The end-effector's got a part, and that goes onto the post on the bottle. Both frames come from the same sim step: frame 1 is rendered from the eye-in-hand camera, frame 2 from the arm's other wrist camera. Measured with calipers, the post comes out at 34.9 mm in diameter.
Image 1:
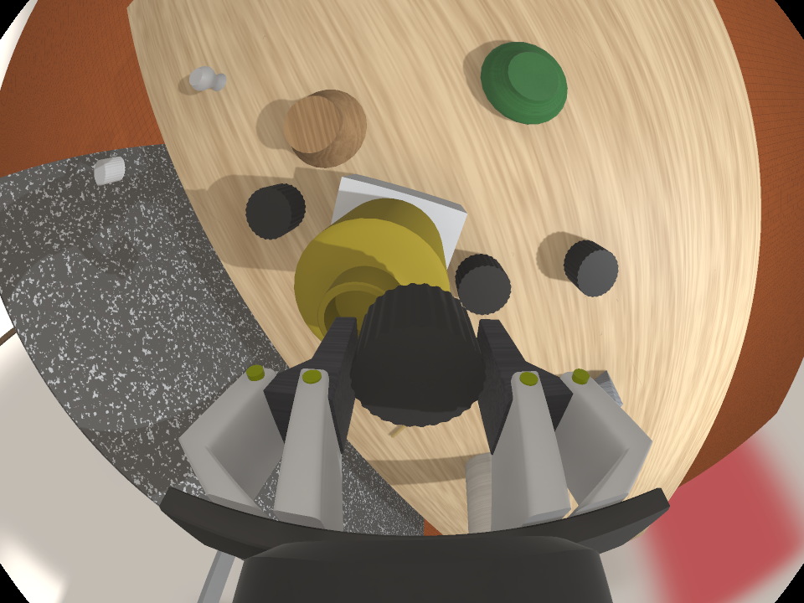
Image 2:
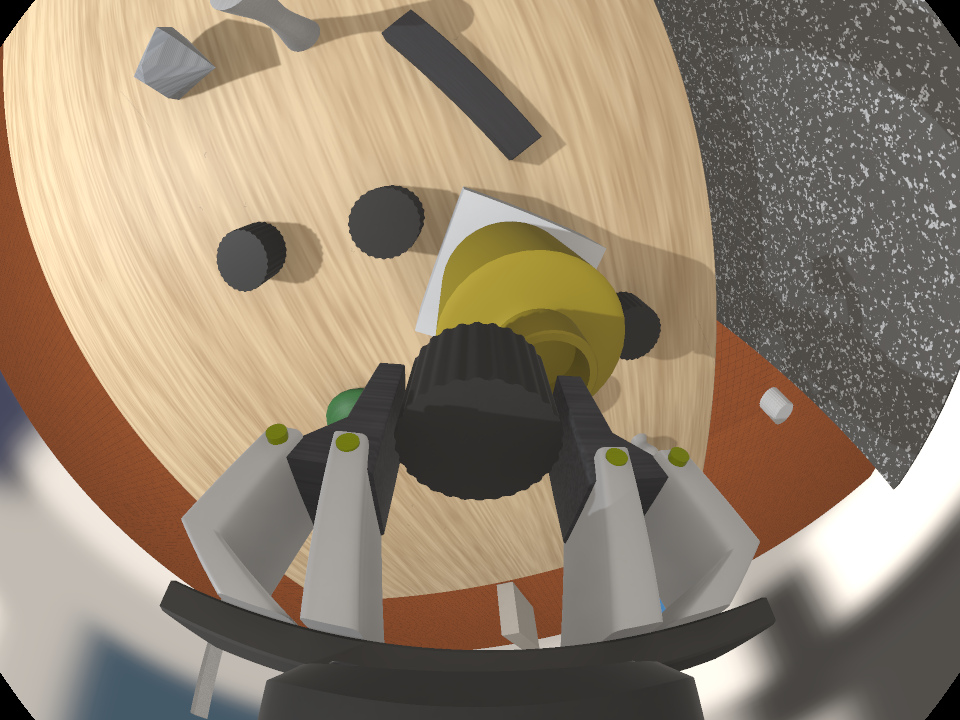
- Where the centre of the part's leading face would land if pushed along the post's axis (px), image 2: [477, 376]
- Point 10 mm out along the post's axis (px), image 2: [554, 399]
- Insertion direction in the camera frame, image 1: [0.08, -0.45, 0.89]
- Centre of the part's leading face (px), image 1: [416, 333]
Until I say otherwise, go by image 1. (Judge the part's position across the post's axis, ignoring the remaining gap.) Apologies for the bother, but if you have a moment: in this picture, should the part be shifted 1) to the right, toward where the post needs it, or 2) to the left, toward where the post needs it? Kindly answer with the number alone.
2
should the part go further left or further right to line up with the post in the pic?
further left
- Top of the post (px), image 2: [547, 380]
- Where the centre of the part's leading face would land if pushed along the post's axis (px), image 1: [417, 327]
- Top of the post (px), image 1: [359, 323]
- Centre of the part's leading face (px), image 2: [478, 383]
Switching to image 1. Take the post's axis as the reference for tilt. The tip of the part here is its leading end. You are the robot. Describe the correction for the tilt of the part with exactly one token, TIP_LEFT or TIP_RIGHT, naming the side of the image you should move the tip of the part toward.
TIP_RIGHT
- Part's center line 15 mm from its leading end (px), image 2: [478, 415]
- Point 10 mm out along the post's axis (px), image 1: [353, 338]
